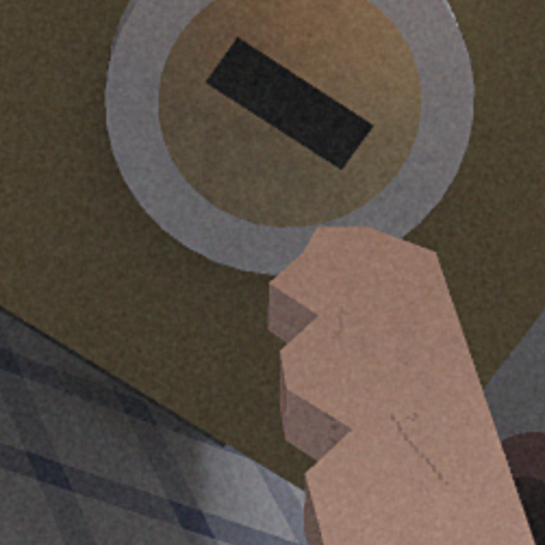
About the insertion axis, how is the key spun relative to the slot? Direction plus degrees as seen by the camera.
CCW 33°
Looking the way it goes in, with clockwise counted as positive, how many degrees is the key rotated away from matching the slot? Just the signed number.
-33
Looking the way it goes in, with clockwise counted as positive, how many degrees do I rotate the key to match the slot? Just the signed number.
+33
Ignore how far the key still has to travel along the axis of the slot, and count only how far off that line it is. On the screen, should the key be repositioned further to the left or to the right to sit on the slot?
It should be repositioned further to the left.
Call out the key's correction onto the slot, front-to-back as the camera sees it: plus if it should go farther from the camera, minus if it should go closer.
-3.5 mm
